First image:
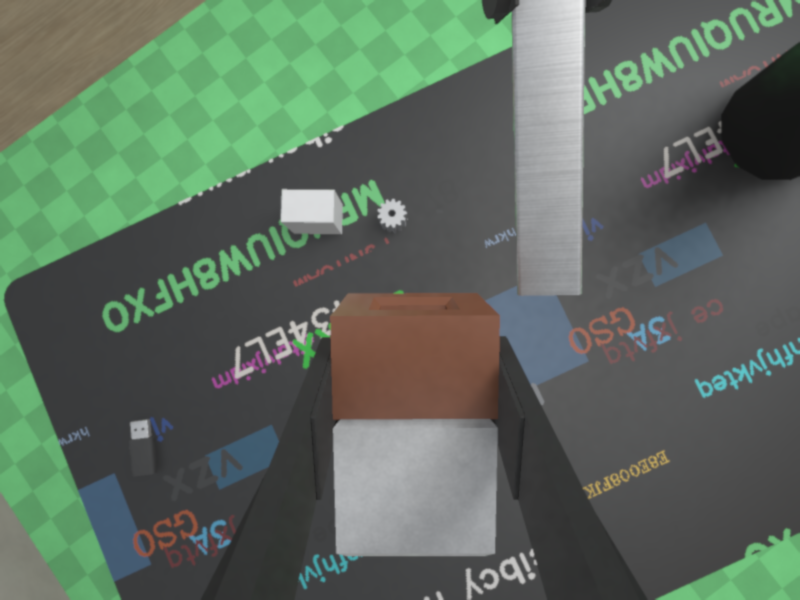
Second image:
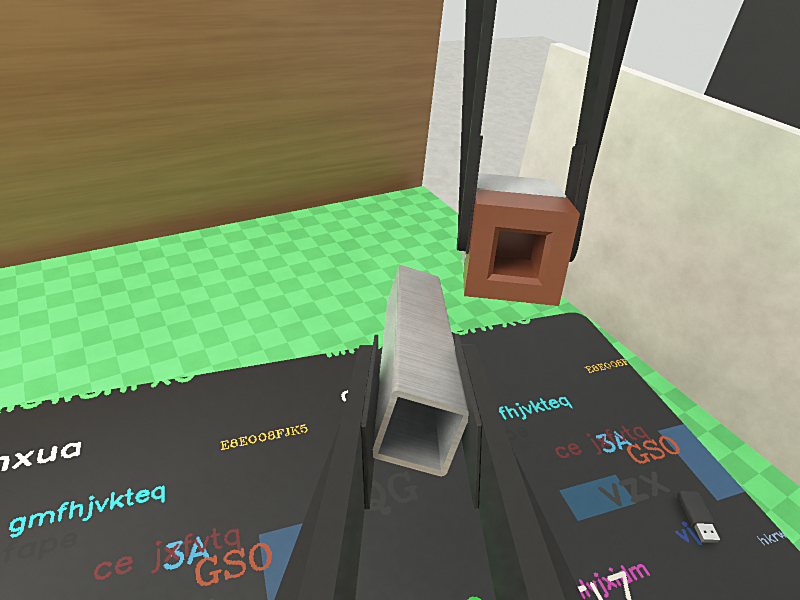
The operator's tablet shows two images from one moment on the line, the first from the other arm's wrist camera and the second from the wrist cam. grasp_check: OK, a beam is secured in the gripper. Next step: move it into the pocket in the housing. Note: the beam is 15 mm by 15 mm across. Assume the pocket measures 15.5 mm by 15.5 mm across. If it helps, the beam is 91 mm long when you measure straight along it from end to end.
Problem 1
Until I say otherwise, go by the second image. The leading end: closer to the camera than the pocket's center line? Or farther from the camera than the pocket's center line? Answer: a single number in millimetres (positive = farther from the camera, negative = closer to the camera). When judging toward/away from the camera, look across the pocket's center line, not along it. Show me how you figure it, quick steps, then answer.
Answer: The second image: leading end at (413, 290), pocket at (519, 256)
The first image: leading end at (548, 287), pocket at (413, 302)
Let g be the gap along the axis, d the offset away from the second image's camera, and s the offset to the right in the second image
s ≈ -36.5 mm
In the second image it looks -0.3 mm out along the axis: 0.36 g + 0.9 d + 0.26 s = -0.3
In the first image it looks 3.8 mm out along the axis: 0.99 g + 0.15 d - 0.03 s = 3.8
Solving: g = 1.3 mm, d = 9.7 mm
Final answer: 9.7
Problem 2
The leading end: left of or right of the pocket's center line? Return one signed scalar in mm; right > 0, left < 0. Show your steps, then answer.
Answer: Leading end at (413, 290), pocket at (519, 256)
Gap along the axis ≈ 1.4 mm
Pushed straight in, it lands at (413, 289)
Its miss has a component of 107.3 px left
Scale that way ≈ 2.94 px/mm
Offset = 107.3 / 2.94 = 36.5 mm
Final answer: -36.5
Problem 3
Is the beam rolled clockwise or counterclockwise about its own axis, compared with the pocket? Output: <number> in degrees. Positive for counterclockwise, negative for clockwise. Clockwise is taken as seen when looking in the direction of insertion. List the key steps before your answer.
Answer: Across its leading end, its midline runs from (392, 284) to (433, 296)
Matched to the pocket, that would run from (391, 288) to (434, 292)
So it's rolled about 13° clockwise
Final answer: -13
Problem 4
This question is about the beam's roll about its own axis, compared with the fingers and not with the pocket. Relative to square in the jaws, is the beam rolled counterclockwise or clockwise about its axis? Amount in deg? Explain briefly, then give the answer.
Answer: Across its leading end, its midline runs from (392, 284) to (433, 296)
Square in the fingers, that would run from (391, 290) to (434, 290)
So it's rolled about 18° clockwise
Final answer: 18° clockwise
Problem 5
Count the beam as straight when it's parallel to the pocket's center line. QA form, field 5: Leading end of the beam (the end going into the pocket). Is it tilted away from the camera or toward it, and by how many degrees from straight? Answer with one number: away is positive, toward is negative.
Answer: 6°
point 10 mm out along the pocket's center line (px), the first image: (413, 258)
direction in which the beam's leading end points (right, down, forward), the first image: [0.08, 0.96, 0.27]
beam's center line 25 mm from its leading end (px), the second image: (414, 314)
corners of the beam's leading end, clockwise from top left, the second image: (399, 264), (440, 277), (426, 316), (386, 303)
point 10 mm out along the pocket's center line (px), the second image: (522, 267)
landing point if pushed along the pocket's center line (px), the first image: (547, 292)
